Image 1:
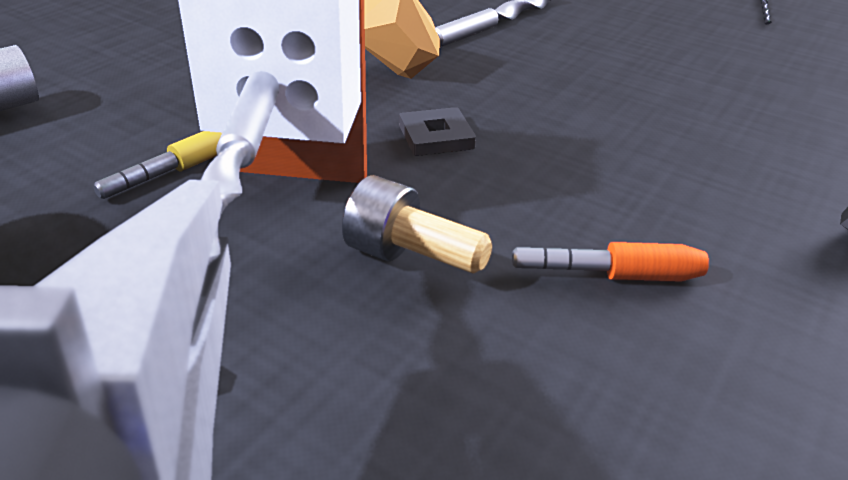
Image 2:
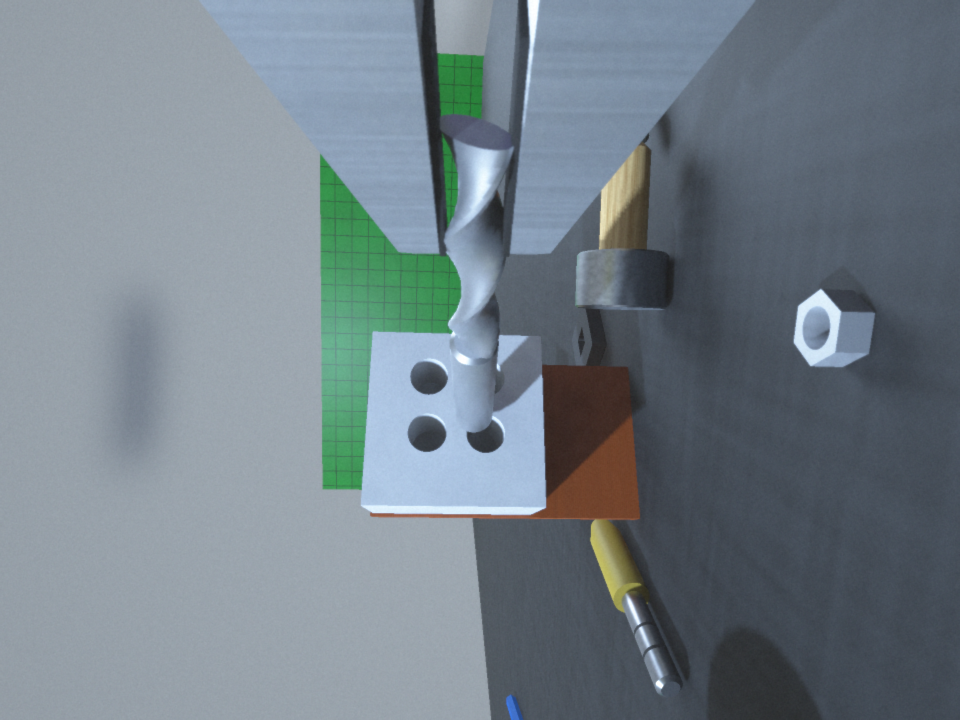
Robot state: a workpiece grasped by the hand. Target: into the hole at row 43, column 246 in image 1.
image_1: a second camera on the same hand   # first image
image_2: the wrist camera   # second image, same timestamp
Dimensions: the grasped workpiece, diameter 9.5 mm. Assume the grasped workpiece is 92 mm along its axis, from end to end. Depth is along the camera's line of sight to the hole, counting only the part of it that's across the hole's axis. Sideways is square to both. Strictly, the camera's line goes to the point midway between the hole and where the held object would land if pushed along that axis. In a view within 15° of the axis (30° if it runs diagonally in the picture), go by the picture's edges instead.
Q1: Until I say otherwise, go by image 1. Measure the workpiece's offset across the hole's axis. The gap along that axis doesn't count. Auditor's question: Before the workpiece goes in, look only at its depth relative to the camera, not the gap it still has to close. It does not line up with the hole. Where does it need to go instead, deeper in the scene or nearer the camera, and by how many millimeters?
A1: Nearer the camera, 7 mm
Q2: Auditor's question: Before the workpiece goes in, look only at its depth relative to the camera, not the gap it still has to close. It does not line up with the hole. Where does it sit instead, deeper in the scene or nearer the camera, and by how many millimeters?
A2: Deeper in the scene, 7 mm
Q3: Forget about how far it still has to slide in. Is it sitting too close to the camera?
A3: No
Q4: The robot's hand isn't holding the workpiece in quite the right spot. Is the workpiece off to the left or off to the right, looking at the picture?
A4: It's off to the right.
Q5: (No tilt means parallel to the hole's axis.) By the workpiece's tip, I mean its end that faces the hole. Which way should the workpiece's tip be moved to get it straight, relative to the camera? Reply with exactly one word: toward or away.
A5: toward
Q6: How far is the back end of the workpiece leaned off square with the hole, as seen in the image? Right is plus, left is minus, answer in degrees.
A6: 4°
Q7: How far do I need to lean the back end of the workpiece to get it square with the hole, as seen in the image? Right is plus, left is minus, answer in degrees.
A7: -4°
